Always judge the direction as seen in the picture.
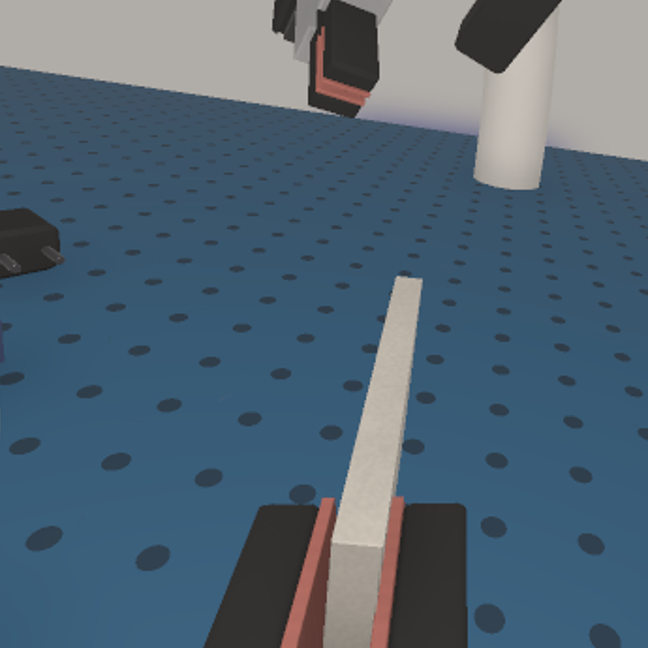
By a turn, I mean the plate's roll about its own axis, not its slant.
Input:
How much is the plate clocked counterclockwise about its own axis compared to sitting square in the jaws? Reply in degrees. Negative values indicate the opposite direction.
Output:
-8
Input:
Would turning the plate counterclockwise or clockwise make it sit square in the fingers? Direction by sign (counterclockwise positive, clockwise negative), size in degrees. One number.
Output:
8
